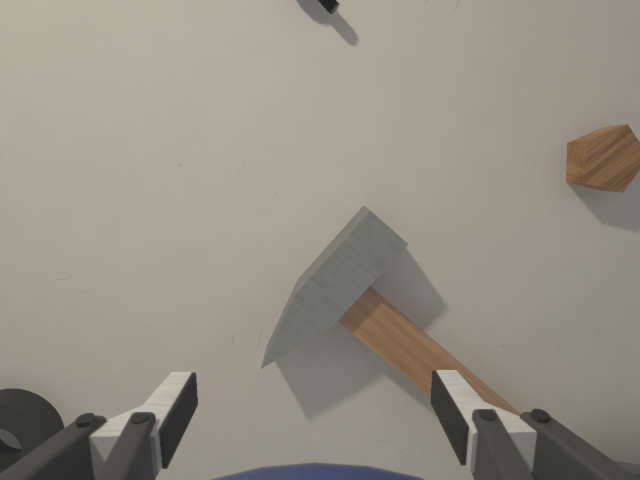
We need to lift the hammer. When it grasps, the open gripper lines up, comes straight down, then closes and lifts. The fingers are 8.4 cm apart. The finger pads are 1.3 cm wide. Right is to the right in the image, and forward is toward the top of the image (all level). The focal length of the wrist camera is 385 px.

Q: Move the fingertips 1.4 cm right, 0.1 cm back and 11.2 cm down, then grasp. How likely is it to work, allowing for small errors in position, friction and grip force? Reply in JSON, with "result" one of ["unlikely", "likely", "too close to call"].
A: {"result": "too close to call"}
